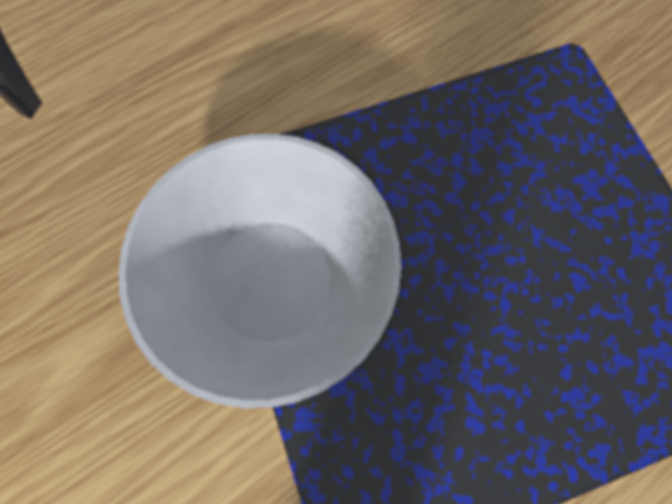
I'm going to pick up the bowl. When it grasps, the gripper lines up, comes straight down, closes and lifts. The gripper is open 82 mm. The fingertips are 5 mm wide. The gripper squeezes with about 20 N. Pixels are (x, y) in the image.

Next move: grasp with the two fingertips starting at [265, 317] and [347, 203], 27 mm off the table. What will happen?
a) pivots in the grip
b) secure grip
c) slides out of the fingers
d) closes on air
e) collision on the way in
e
